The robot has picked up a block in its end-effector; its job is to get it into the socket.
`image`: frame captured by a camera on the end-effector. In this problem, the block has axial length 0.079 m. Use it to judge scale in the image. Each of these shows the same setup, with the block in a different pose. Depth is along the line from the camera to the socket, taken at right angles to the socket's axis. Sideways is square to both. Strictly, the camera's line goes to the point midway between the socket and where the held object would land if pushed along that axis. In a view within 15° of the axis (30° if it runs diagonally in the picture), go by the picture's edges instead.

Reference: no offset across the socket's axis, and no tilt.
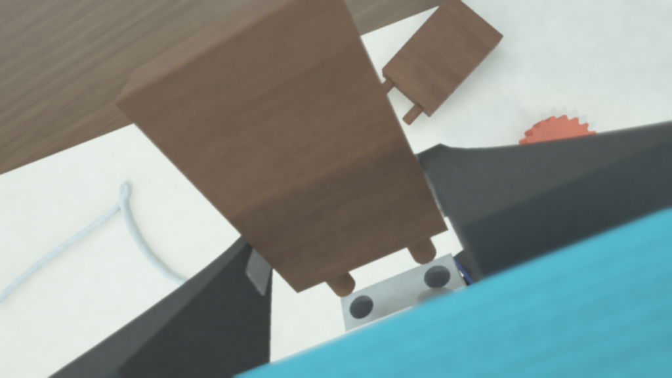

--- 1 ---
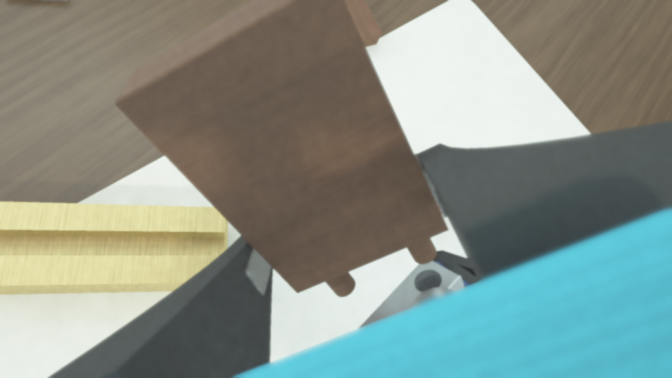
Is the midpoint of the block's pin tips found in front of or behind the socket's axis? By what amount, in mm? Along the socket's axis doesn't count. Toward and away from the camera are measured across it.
behind, 9.7 mm
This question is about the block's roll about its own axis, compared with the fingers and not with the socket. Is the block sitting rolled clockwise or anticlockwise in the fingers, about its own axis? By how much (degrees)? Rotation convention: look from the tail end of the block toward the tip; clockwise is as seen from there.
0.0 degrees
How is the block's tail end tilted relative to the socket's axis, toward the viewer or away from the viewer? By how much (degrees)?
toward, 1.9 degrees
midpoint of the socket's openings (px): (398, 312)

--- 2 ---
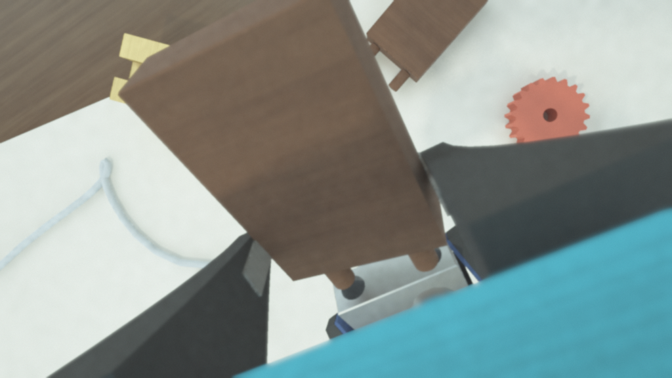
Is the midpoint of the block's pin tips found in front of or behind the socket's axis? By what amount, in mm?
in front, 3.0 mm
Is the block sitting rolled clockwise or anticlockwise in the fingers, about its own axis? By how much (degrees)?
clockwise, 11.8 degrees
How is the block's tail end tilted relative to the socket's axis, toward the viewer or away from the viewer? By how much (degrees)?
away, 5.2 degrees
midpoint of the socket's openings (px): (389, 272)

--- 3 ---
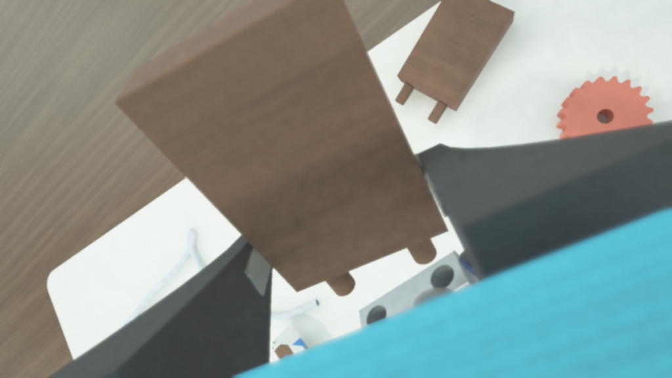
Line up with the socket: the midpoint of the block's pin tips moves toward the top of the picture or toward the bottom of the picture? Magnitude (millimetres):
down, 1.7 mm
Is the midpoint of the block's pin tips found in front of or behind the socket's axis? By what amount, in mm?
in front, 1.1 mm
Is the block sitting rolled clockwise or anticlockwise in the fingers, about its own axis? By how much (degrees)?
clockwise, 0.9 degrees
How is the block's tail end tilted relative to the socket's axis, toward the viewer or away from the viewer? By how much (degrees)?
toward, 10.8 degrees
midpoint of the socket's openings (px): (408, 297)

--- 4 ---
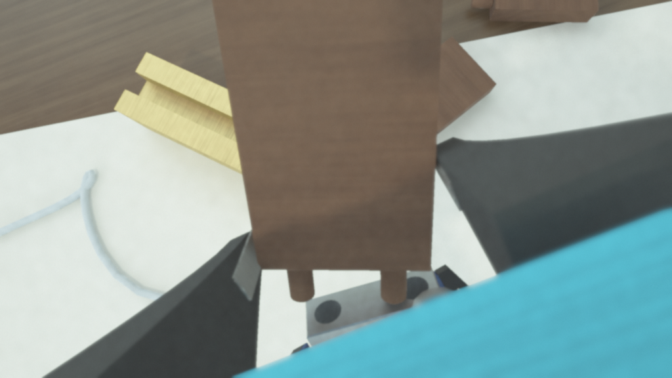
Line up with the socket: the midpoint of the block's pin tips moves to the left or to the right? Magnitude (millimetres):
right, 5.5 mm
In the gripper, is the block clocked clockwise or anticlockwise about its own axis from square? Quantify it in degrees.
clockwise, 5.8 degrees
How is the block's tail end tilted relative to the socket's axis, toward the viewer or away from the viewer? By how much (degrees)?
away, 5.9 degrees
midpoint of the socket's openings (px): (370, 299)

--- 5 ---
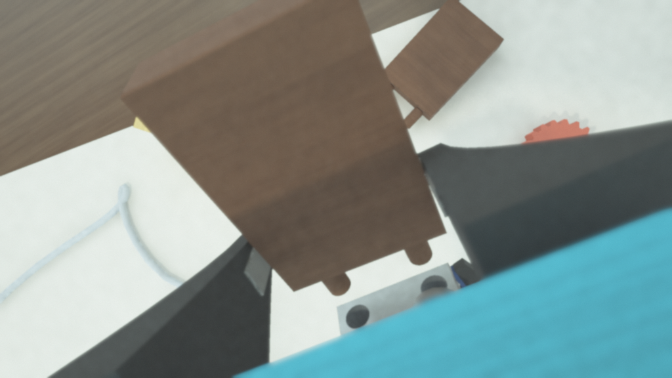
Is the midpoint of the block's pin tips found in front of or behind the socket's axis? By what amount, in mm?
behind, 2.7 mm
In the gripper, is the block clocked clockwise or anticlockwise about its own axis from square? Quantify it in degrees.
0.0 degrees
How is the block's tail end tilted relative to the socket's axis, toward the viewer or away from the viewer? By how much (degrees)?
toward, 2.0 degrees
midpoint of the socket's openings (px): (394, 301)

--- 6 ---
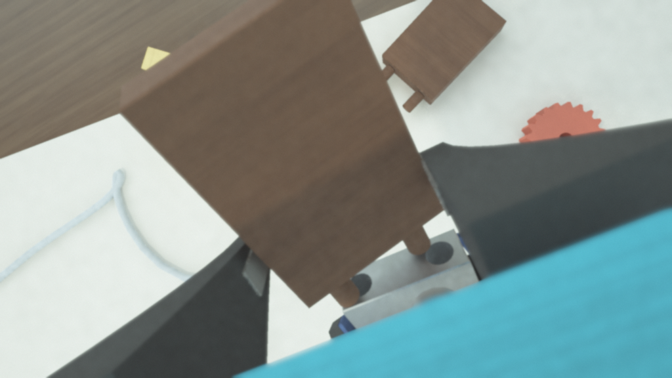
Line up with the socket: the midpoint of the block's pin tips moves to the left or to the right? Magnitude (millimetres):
right, 3.8 mm
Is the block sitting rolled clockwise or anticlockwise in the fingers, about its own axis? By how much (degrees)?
anticlockwise, 17.4 degrees
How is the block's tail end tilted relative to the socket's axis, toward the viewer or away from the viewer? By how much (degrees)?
toward, 0.2 degrees
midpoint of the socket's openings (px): (398, 269)

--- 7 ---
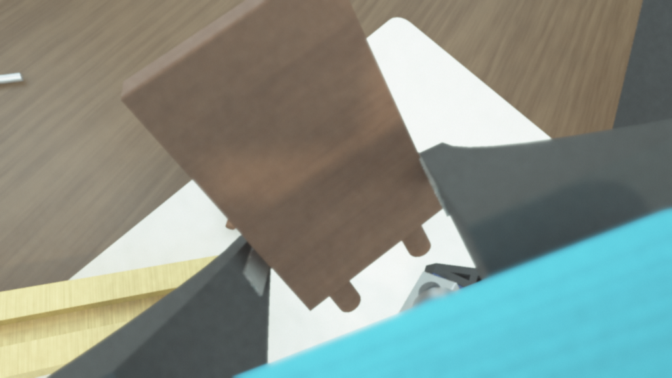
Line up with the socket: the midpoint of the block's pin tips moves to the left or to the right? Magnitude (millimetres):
left, 2.1 mm
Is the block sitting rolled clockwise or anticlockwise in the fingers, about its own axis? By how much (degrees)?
anticlockwise, 20.6 degrees
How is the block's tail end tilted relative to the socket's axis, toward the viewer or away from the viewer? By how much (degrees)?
away, 2.9 degrees
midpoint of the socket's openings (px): (411, 324)
